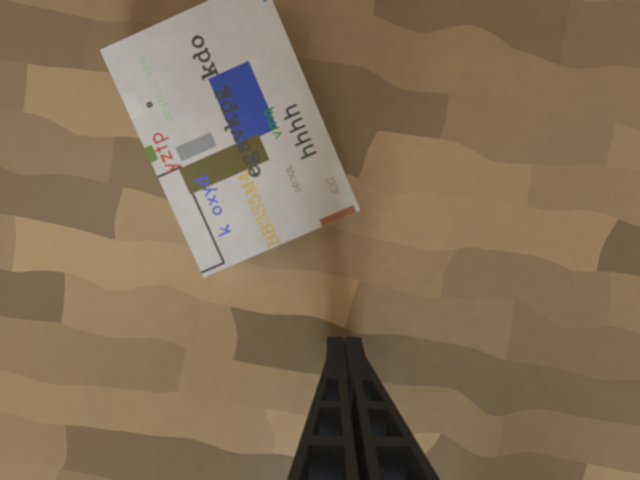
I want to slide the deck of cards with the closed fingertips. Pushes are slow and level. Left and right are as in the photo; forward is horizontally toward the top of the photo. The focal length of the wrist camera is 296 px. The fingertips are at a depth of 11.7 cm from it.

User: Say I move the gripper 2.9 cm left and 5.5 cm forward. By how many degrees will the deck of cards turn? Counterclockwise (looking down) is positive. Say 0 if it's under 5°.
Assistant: 0

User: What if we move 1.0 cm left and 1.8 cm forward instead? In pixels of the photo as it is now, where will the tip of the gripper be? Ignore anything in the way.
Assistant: (317, 308)
